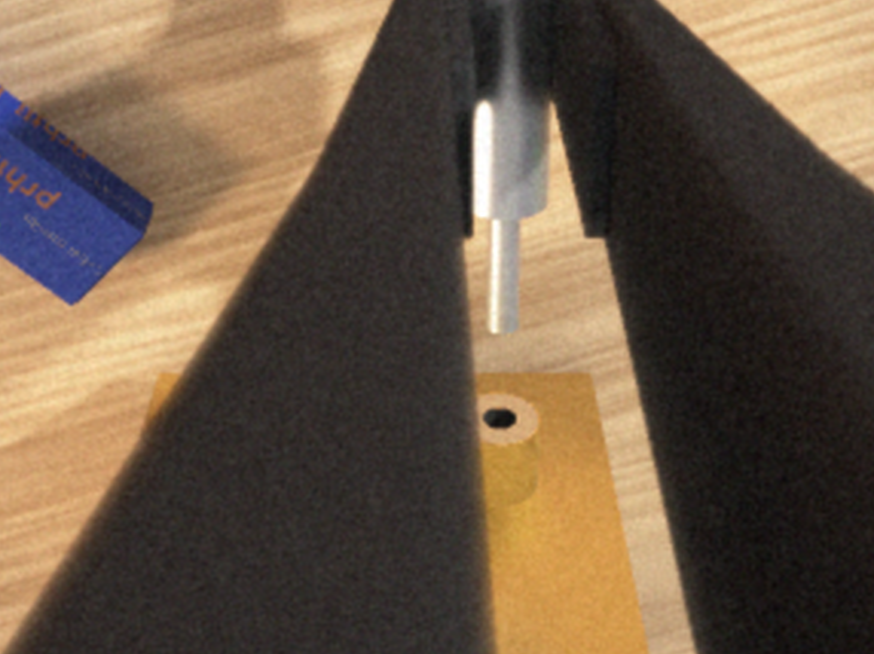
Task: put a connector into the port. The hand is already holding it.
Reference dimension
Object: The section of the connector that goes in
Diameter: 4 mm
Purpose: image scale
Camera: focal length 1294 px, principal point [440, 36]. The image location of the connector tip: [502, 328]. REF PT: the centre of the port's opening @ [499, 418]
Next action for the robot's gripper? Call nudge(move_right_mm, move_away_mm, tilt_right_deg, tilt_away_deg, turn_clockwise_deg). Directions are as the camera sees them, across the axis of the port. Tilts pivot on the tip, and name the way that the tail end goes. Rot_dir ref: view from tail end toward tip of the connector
nudge(0.0, -0.2, 1, 0, 0)
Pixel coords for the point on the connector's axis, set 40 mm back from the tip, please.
[508, 22]
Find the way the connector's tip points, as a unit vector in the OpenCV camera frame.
[0.00, 0.93, 0.37]
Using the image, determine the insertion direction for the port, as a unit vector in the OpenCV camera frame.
[-0.01, 0.93, 0.37]
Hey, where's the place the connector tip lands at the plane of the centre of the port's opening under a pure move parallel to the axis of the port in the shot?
[499, 417]
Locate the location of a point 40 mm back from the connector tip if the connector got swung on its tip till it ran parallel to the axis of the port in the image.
[513, 22]
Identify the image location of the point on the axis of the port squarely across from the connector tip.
[502, 329]
